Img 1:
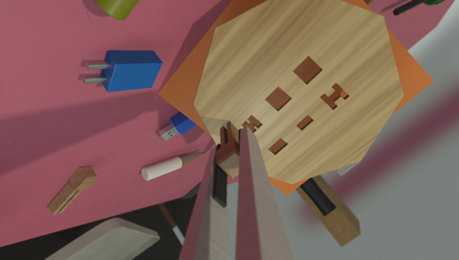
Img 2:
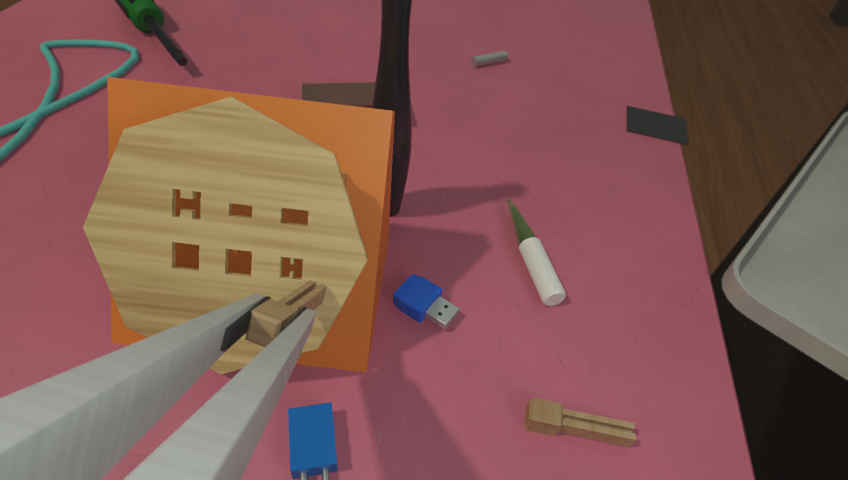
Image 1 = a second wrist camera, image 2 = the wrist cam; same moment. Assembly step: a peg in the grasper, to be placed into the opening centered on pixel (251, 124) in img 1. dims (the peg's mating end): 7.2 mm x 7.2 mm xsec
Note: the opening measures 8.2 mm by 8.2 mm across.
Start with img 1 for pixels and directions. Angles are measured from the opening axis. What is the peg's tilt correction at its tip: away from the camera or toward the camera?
The tip needs 7° toward the camera.
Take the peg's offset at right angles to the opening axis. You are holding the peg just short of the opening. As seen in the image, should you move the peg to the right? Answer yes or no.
Yes
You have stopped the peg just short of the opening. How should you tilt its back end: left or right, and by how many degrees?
Left, 6°
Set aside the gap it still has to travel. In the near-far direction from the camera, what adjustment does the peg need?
Move it nearer the camera.
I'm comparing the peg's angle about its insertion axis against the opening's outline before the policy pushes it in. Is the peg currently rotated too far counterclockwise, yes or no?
No.
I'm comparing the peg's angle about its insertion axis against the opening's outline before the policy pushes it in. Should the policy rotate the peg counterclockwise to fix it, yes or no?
Yes.
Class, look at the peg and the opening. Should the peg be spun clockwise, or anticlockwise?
anticlockwise
